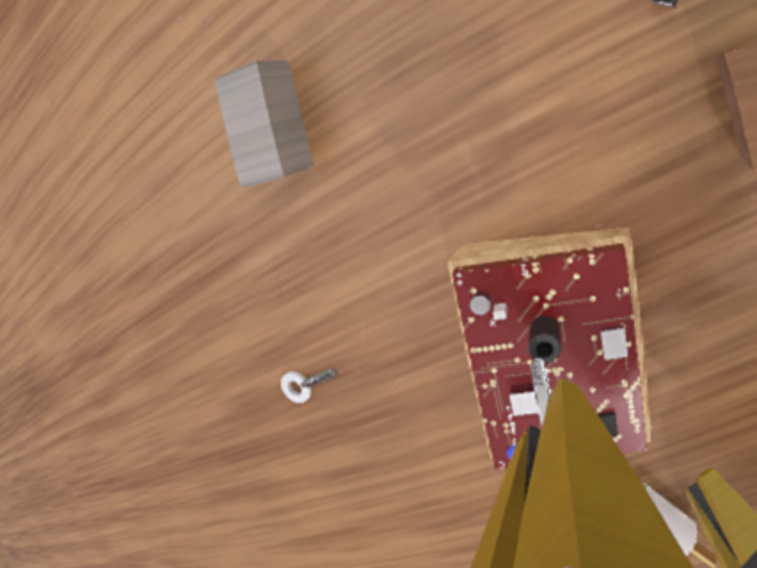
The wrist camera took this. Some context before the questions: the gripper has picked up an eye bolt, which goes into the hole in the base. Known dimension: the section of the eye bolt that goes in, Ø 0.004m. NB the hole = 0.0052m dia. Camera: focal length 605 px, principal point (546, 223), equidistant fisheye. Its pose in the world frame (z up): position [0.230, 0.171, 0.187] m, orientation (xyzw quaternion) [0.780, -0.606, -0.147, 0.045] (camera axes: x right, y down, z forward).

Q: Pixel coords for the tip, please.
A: (538, 363)
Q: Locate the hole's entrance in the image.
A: (544, 349)
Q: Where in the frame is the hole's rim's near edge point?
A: (544, 341)
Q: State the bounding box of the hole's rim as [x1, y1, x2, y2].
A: [535, 341, 553, 357]
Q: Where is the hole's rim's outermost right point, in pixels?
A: (553, 349)
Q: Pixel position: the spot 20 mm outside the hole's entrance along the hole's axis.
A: (544, 382)
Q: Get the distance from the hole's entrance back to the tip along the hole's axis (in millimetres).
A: 2.1
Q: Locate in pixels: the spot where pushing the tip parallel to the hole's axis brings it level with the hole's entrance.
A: (538, 360)
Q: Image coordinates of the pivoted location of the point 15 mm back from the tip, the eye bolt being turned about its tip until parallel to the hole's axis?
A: (537, 389)
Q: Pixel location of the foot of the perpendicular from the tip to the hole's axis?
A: (544, 352)
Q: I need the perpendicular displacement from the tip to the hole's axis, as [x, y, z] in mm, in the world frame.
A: [3.8, -1.0, -0.4]
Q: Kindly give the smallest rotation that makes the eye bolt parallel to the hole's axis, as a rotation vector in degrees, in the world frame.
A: [-6, 3, 1]
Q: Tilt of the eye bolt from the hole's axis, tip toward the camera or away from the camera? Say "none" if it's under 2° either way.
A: Toward
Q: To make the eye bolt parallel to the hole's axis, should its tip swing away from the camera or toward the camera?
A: Away
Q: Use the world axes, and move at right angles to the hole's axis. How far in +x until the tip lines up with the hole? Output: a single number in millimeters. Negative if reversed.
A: 3.8
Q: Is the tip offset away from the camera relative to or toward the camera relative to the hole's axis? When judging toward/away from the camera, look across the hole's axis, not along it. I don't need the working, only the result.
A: Away
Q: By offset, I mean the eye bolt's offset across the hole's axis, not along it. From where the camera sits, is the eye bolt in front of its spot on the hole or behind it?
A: behind
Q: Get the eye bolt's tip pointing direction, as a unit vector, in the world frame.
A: [0.00, 0.26, -0.97]
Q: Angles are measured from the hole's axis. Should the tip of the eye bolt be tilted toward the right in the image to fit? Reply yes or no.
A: yes
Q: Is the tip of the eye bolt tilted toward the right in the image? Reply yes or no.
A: no
